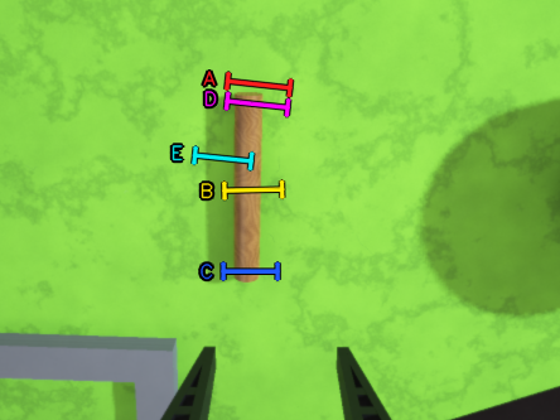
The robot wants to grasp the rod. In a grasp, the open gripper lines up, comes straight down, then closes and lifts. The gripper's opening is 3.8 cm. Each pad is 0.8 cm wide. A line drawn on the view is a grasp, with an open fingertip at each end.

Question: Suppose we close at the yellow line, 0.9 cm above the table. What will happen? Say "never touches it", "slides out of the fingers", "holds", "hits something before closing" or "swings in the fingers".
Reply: holds
